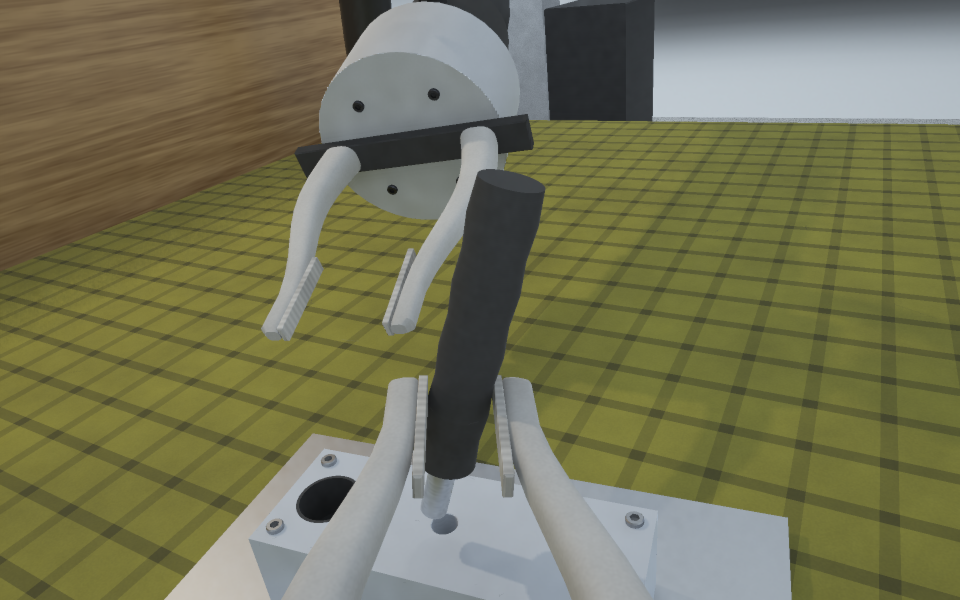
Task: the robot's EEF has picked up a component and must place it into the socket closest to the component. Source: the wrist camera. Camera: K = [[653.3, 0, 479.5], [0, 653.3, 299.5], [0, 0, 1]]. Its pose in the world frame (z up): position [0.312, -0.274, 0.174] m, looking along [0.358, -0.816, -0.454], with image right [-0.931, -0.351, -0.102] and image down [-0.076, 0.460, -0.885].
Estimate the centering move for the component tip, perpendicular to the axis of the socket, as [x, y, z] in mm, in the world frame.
[0.4, -5.1, 0.0]

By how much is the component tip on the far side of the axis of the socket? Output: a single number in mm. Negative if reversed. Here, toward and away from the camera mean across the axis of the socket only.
-4.6

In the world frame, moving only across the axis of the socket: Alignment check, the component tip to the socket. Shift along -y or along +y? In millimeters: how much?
5.1 mm -y

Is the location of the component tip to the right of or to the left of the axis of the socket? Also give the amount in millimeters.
2.3 mm left

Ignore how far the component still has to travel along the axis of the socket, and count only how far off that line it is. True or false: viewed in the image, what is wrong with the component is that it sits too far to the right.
False

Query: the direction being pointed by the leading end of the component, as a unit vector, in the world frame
[0.28, 0.12, -0.95]
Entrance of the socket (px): (444,523)
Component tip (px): (433,509)
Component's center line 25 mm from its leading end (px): (450,435)
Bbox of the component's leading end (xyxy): [420, 499, 446, 519]
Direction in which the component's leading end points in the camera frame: [-0.21, 0.88, 0.43]
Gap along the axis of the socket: 10.5 mm
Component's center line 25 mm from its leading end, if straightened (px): (420,435)
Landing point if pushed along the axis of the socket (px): (438,537)
